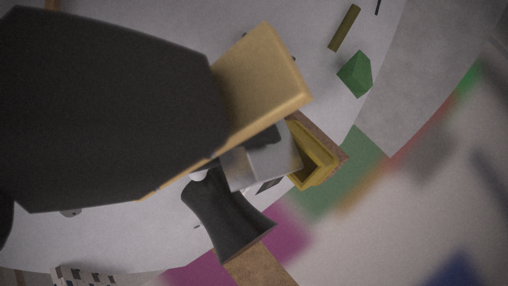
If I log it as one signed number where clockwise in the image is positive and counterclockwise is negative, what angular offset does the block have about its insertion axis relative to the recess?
23°
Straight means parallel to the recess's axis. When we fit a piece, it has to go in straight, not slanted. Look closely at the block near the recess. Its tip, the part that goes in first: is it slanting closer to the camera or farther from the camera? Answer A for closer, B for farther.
B
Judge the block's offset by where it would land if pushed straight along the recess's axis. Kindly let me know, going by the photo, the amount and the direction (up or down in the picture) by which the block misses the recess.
Up, 6.3 mm
